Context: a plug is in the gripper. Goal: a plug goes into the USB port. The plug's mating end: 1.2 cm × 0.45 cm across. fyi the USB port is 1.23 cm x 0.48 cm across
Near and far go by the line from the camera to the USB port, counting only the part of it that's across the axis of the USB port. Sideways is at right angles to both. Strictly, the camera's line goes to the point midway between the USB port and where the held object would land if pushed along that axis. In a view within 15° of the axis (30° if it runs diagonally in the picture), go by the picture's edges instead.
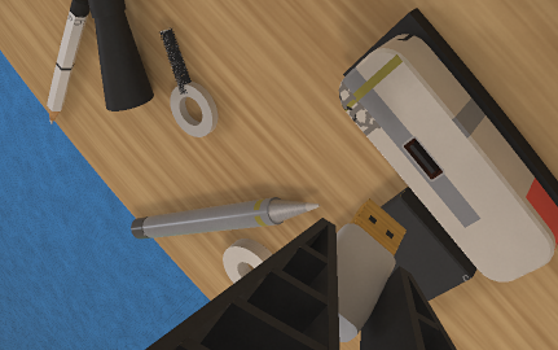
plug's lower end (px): (383, 218)
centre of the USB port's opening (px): (423, 159)
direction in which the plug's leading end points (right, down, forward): [0.35, -0.49, 0.80]
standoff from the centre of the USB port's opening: 26.4 mm
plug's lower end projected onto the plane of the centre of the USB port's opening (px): (424, 169)
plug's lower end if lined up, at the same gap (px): (381, 207)
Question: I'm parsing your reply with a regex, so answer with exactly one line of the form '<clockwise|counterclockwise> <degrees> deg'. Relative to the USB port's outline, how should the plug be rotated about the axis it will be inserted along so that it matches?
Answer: clockwise 6 deg
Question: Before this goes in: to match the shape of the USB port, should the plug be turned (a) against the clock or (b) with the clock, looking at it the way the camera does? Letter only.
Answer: b
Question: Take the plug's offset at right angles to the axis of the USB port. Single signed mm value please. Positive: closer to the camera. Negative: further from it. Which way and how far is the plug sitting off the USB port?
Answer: -2.3
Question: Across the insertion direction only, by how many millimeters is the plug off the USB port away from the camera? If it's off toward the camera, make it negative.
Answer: +2.3 mm
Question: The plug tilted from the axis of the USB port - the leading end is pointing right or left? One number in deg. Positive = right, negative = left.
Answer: -7
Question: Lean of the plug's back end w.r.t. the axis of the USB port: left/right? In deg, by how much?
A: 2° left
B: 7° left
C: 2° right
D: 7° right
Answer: D
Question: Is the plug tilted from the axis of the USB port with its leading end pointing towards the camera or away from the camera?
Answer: away
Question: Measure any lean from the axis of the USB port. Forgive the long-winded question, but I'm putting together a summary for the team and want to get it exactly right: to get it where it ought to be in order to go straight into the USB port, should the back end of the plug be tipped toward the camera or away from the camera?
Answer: Away
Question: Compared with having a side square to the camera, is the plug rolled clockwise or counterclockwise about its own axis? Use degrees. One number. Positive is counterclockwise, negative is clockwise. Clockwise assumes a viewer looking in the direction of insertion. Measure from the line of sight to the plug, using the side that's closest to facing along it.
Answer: -15
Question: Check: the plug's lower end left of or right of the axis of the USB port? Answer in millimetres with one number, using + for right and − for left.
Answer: 2.1
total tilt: 8°
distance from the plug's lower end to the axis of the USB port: 3.1 mm
